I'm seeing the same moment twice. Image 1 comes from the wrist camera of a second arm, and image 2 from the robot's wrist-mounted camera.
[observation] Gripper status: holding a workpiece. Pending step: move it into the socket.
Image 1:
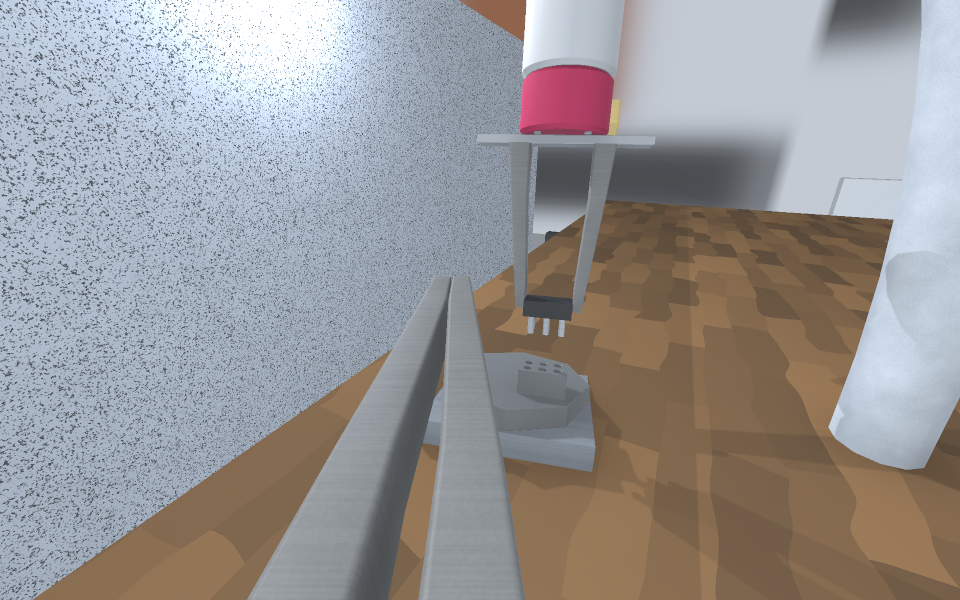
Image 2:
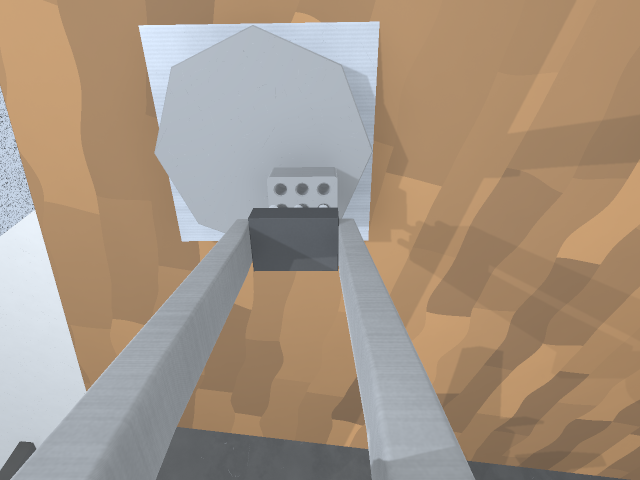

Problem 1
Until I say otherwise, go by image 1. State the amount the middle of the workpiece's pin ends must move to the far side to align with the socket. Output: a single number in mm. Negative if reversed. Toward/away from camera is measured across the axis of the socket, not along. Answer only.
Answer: 0.2
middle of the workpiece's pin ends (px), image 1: [545, 332]
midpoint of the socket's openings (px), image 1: [543, 366]
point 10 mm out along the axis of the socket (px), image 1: [544, 355]
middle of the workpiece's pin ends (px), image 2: [298, 220]
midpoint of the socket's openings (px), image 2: [302, 200]
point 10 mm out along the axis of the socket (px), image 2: [301, 206]
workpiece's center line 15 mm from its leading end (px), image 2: [296, 233]
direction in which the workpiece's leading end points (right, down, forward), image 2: [0.01, -0.43, 0.90]
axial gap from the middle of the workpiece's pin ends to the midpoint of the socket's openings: 29.5 mm
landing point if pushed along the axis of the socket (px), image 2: [302, 200]
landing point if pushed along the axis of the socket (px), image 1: [542, 366]
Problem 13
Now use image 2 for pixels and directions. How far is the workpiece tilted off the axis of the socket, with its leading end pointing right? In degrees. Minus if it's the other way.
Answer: 0
